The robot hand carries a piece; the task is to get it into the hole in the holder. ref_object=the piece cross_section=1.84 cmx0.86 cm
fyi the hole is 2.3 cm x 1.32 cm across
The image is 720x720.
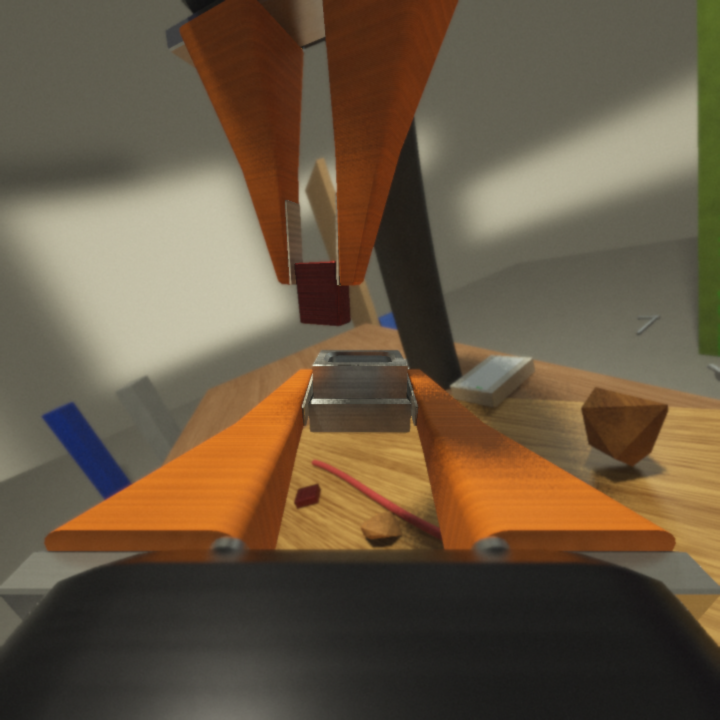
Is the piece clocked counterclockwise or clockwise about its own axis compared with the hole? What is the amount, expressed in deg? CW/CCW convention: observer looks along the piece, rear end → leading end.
clockwise, 30°
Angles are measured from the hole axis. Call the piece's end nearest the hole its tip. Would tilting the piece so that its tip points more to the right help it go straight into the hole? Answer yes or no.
no
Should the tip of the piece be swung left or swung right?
It should be swung left.
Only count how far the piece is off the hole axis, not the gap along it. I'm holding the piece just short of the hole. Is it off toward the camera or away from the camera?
It's off away from the camera.
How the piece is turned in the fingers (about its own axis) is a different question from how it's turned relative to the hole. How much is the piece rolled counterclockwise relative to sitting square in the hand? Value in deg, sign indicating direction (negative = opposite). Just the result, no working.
-3
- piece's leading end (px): (325, 323)
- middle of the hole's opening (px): (360, 356)
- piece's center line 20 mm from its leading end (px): (321, 266)
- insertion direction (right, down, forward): [0.00, 0.97, 0.26]
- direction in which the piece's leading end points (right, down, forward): [0.04, 0.95, 0.31]
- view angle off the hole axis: 75°
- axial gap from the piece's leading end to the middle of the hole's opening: 12 mm
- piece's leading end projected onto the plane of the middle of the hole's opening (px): (326, 353)
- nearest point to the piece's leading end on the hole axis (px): (360, 325)
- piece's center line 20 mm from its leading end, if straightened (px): (323, 266)
